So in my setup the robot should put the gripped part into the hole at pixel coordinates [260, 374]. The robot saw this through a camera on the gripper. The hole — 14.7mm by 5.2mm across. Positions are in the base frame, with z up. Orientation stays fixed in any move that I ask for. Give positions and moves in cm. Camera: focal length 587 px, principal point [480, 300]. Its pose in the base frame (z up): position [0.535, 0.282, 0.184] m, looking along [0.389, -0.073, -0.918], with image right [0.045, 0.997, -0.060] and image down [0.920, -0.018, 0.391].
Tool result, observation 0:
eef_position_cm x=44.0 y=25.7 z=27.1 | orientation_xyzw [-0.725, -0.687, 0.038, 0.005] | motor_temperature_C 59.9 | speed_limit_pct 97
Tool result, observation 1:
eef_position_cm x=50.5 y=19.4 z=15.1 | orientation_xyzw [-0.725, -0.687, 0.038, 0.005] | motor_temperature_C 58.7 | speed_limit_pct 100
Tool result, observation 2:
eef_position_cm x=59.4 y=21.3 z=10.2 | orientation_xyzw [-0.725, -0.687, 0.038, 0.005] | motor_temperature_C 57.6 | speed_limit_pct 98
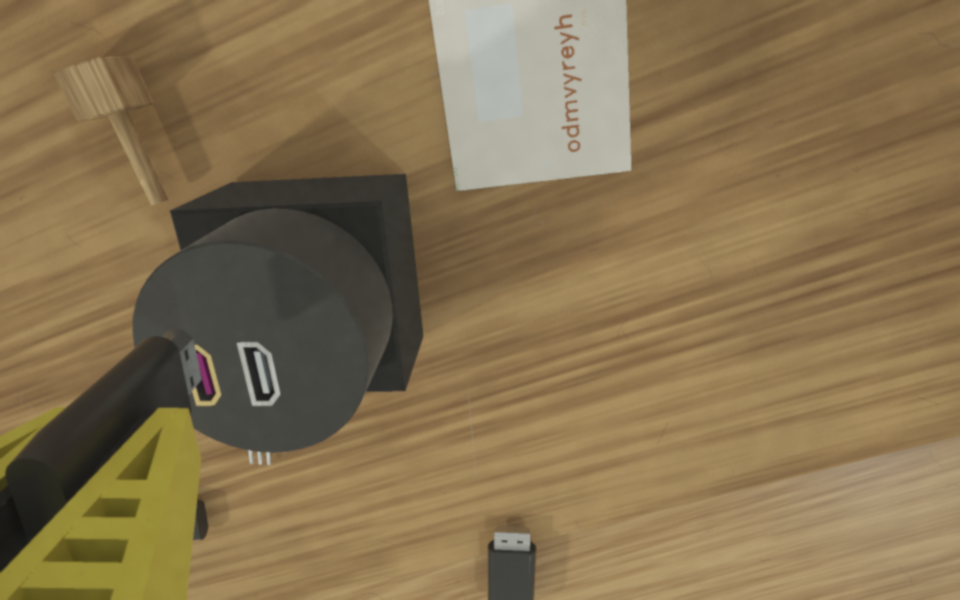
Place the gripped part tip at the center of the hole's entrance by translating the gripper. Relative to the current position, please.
x=1.0 y=0.9 z=-1.1

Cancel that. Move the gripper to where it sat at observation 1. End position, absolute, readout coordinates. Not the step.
x=50.5 y=19.4 z=15.1

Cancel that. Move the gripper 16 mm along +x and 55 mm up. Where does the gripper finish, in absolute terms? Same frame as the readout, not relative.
x=61.0 y=21.3 z=15.7
